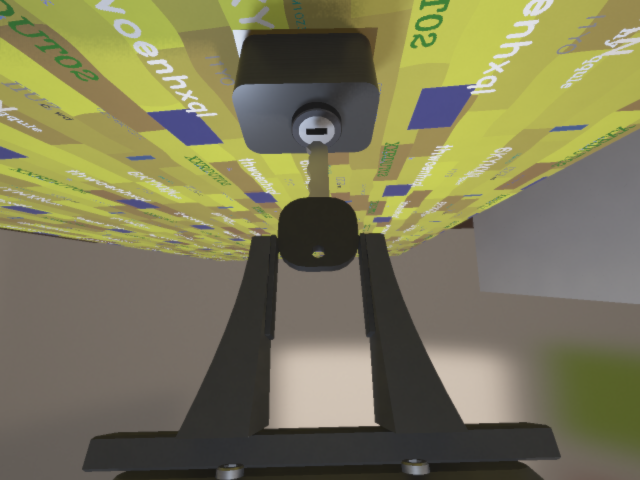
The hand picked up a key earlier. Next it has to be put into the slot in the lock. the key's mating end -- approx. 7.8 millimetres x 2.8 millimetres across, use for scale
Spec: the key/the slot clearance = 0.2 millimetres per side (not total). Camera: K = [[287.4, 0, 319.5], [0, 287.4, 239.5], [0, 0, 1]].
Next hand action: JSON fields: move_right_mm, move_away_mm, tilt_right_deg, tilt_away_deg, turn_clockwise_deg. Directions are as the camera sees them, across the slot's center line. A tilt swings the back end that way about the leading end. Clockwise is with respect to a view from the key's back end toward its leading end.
{"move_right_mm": 0.0, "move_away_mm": 0.0, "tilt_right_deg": 0, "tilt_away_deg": 0, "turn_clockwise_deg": 0}
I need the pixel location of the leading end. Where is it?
(316, 143)
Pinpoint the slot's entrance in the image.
(316, 131)
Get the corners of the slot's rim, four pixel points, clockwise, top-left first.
(305, 128), (327, 127), (327, 134), (306, 134)
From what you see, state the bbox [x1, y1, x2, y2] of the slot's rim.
[305, 127, 327, 134]
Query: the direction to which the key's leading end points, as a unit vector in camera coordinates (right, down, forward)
[-0.01, -0.88, 0.47]
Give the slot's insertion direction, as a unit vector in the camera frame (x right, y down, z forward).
[-0.02, -0.88, 0.47]
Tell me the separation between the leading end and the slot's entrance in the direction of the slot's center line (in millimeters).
6.5 mm
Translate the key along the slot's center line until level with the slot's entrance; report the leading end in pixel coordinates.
(316, 131)
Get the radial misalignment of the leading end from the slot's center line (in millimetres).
0.0 mm
